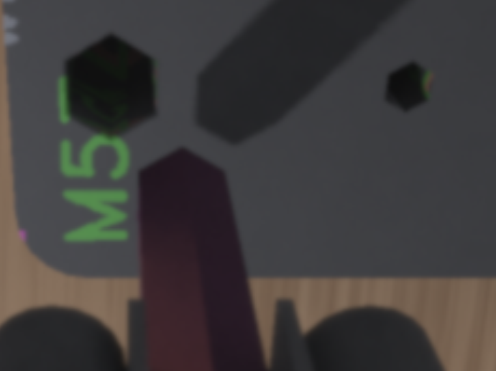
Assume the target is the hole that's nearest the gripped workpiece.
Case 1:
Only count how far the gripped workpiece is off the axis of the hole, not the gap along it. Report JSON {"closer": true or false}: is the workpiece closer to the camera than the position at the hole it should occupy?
{"closer": false}

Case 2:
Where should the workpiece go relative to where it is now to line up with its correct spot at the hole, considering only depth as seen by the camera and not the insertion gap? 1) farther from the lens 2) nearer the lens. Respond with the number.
2

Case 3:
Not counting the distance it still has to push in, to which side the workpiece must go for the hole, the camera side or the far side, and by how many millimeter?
To the camera side, 11.4 mm.

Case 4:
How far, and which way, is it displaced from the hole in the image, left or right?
8.8 mm right
